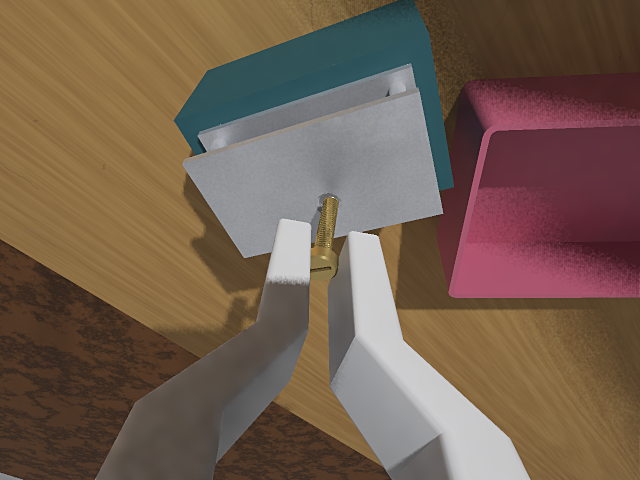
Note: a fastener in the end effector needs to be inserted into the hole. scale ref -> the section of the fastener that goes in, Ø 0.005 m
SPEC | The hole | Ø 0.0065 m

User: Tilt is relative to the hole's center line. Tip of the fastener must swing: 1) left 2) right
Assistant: 1
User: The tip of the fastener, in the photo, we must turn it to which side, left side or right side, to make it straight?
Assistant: left
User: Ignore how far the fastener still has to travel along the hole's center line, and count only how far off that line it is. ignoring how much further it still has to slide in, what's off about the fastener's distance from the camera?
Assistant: it's too close
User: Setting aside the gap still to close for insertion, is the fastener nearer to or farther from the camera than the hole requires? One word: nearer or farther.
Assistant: nearer
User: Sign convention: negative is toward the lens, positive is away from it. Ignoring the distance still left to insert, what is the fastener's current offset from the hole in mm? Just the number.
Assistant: -3.7
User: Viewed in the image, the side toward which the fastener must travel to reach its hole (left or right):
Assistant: Left
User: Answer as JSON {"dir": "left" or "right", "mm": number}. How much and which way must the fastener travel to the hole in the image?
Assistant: {"dir": "left", "mm": 0.7}
